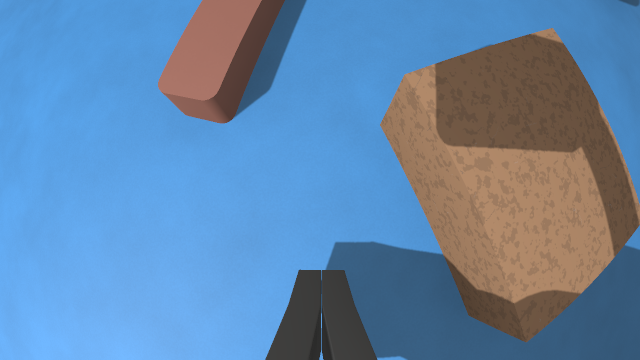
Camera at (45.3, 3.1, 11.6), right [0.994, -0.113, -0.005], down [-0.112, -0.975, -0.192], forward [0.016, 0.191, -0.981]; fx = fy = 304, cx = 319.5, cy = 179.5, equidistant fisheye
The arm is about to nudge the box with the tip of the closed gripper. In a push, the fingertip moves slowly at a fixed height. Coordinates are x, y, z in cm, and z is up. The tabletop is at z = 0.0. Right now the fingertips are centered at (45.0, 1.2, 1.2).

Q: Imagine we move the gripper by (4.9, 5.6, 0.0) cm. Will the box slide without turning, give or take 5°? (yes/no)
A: no
